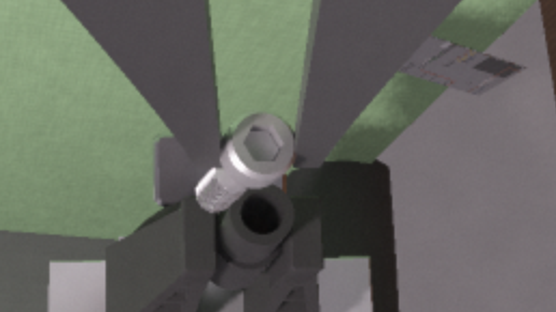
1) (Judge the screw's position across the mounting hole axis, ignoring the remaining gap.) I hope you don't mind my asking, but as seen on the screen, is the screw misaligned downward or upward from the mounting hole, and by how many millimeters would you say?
Upward, 2.2 mm
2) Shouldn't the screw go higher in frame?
No
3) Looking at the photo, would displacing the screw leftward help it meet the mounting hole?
No
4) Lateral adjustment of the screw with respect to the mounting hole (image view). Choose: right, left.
Right
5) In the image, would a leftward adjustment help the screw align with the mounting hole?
No
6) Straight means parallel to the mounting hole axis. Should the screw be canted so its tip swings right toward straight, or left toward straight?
Right
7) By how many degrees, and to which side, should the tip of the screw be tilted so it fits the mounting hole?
7° to the right
